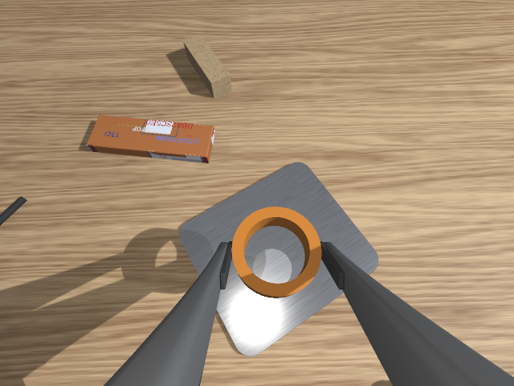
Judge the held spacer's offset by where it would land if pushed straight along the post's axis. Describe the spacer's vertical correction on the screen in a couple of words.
Move it down

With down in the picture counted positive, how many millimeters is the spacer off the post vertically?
-3.5 mm
